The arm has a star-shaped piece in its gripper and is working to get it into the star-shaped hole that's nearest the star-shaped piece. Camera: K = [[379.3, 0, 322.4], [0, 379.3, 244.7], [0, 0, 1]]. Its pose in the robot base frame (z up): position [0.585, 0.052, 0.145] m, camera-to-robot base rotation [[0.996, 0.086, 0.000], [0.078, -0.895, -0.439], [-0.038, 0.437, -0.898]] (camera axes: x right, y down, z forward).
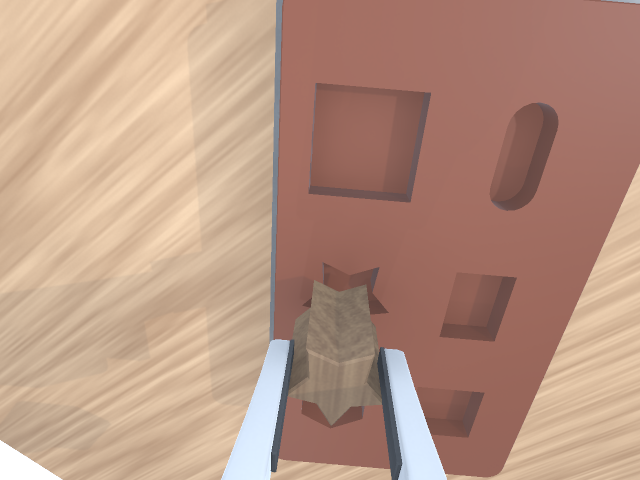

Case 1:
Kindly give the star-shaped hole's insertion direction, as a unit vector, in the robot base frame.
[0.00, 0.00, -1.00]

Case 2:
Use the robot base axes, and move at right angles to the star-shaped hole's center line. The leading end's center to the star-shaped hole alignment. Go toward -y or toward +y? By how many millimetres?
+y, 3 mm

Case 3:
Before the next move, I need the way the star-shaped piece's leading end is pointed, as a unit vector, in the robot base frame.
[0.00, -0.02, -1.00]

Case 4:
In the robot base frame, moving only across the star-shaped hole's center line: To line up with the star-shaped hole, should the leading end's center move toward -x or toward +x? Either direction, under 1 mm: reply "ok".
+x

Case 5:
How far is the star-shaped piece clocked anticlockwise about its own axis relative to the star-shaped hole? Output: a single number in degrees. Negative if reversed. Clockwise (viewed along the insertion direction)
0

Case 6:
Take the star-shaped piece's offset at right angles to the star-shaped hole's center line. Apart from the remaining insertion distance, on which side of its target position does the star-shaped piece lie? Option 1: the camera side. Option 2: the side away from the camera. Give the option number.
2

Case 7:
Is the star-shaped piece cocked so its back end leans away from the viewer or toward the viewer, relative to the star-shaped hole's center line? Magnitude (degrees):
Toward, 1°

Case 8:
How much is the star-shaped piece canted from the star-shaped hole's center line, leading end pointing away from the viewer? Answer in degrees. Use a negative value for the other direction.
1
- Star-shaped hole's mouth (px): (346, 297)
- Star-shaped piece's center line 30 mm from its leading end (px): (336, 379)
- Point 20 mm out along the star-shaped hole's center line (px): (348, 337)
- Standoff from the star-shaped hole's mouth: 4 mm
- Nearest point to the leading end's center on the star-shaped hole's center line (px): (347, 303)
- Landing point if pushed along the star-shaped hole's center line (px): (336, 304)
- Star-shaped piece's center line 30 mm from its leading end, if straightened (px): (336, 381)
